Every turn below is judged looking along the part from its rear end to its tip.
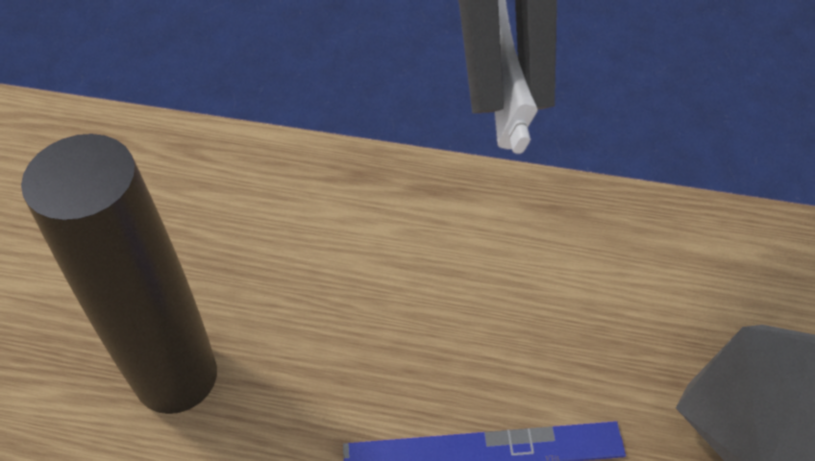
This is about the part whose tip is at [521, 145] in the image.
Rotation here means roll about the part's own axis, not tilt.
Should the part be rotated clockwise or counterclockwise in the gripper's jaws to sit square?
Clockwise
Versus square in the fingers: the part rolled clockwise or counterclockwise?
Counterclockwise
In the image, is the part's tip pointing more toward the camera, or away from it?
Toward
